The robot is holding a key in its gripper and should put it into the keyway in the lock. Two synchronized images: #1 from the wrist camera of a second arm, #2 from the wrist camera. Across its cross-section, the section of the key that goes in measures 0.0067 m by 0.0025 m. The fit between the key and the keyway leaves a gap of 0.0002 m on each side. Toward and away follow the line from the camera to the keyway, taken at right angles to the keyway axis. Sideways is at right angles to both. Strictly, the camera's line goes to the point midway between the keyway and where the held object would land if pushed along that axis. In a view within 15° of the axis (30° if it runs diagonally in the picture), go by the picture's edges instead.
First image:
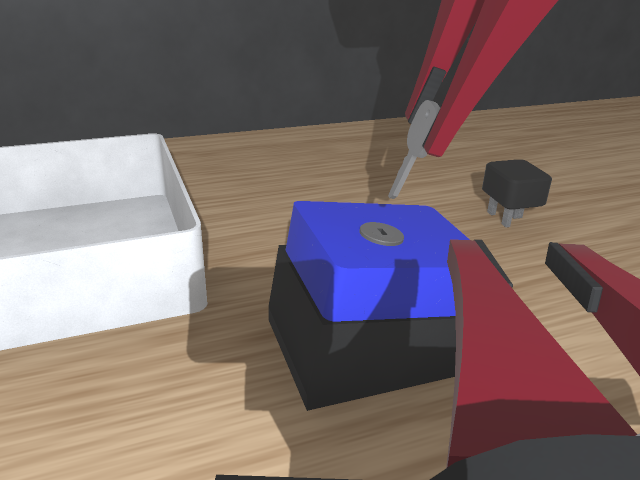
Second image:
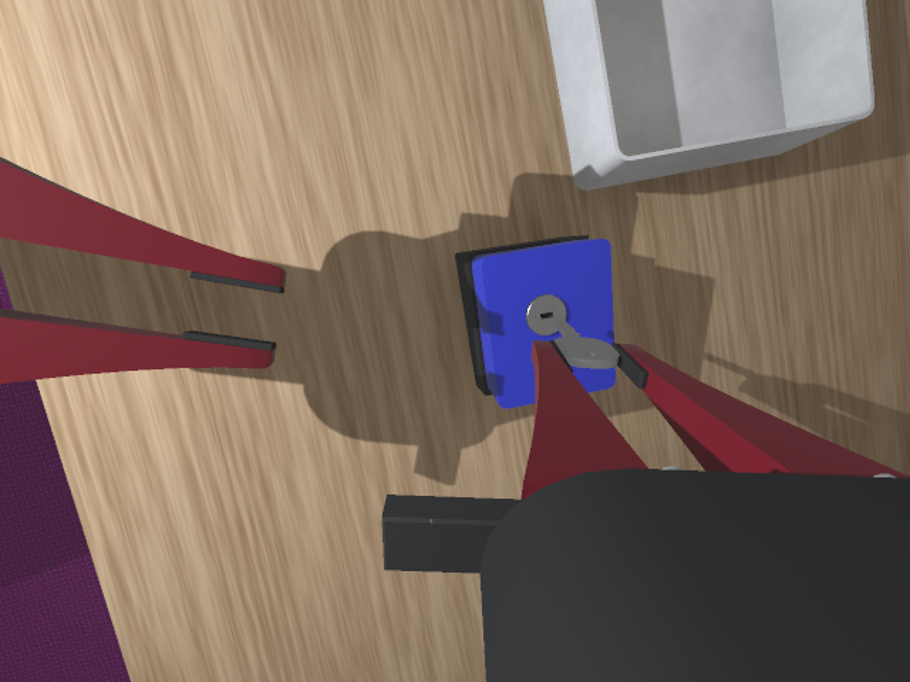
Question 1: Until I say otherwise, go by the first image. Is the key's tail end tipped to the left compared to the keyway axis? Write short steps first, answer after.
Leading end at [391, 197]
30 mm back along its center line: [417, 143]
If it were straight, that would be at [406, 137]
The difference has a component of 12.2 px to the right
At about 2.2 px/mm, that's 12.2 / 2.2 = 5.5 mm
Its tail end leans asin(5.5 / 30) = 11° that way, so its leading end points to the left
Final answer: no

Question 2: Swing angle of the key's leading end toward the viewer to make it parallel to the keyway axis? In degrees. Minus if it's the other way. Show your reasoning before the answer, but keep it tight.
If it were straight, the key would be seen about 70° from end-on
It's seen about 66° from end-on
Its tail end leans 70 - 66 = 4° toward the viewer, so its leading end points away from the viewer
Final answer: 4
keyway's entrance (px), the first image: [382, 231]
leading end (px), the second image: [560, 321]
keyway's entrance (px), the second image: [546, 315]
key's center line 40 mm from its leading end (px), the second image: [586, 354]
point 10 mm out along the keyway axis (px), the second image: [554, 318]
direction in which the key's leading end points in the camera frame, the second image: [0.01, -0.37, 0.93]
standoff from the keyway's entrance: 18.5 mm
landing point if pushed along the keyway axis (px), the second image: [546, 315]
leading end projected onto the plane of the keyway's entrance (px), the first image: [382, 231]
